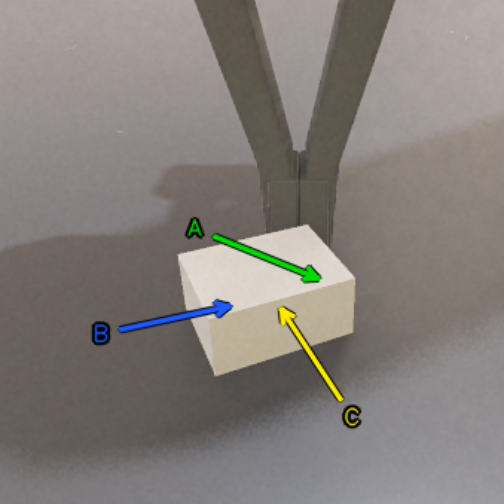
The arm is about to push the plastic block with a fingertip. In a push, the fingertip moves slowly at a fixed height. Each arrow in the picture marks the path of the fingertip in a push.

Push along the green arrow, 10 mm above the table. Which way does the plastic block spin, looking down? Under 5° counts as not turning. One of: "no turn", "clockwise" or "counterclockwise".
clockwise

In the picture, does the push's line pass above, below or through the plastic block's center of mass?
Above it

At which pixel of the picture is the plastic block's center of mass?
(265, 293)

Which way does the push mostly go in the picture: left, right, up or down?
right
